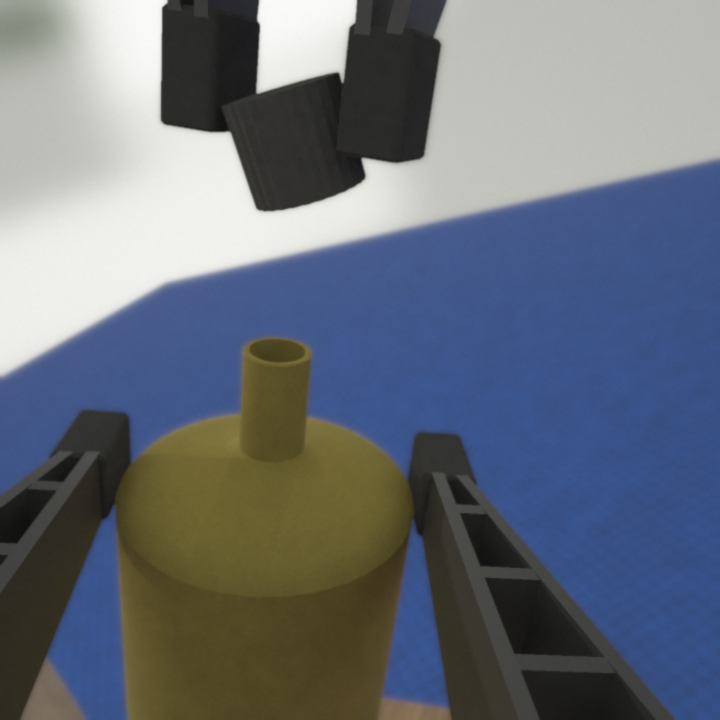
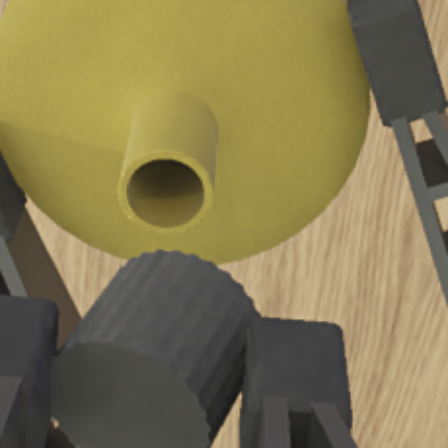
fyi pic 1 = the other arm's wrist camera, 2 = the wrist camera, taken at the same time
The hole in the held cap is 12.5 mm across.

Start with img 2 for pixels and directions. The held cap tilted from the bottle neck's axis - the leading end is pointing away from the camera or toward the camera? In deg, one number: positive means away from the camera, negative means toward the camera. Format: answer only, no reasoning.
-10
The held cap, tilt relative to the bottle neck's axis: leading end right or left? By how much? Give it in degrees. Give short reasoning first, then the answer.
Leading end at (186, 318)
10 mm back along its center line: (144, 384)
If it were straight, that would be at (180, 377)
The difference has a component of 34.9 px left
At about 11.0 px/mm, that's 34.9 / 11.0 = 3.2 mm
Its tail end leans asin(3.2 / 10) = 19° that way, so its leading end points right
Final answer: Right, 19°
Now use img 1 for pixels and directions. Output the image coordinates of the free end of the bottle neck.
(277, 350)
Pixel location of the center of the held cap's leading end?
(310, 192)
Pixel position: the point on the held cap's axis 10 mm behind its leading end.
(289, 119)
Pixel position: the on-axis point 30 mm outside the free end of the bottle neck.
(289, 156)
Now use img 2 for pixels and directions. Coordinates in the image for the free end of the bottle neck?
(165, 193)
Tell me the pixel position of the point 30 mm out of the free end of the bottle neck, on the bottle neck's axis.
(143, 337)
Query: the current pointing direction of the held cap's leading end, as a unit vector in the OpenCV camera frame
[0.31, -0.51, 0.80]
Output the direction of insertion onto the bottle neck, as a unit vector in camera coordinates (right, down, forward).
[-0.03, -0.44, 0.90]
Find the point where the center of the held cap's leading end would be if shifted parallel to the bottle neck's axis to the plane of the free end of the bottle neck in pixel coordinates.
(198, 198)
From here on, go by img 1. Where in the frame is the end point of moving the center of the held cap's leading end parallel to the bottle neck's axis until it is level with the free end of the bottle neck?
(298, 356)
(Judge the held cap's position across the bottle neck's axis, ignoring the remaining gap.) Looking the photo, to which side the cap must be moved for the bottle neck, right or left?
Left
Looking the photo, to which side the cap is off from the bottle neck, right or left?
Right
